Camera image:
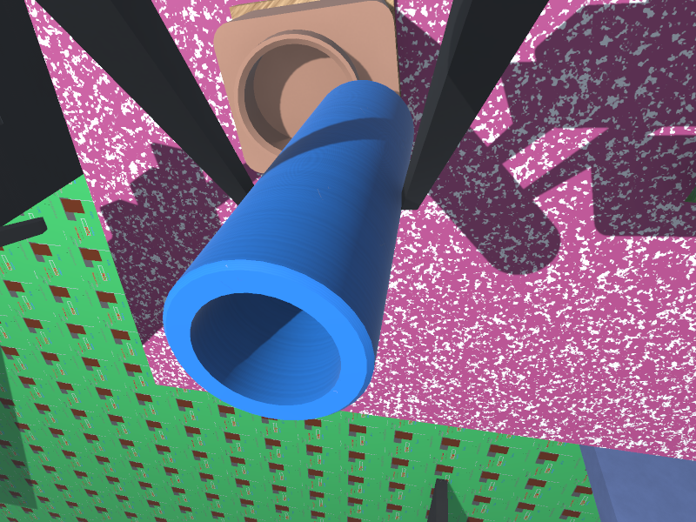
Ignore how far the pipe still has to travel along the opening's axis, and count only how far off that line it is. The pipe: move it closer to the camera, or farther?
Closer
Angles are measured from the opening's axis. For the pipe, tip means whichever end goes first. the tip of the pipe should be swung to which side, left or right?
left
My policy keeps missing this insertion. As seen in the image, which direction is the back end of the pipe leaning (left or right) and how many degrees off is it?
Left, 8 degrees
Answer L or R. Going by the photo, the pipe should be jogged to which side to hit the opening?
L
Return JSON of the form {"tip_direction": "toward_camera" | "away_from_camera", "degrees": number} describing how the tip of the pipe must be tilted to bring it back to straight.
{"tip_direction": "away_from_camera", "degrees": 3}
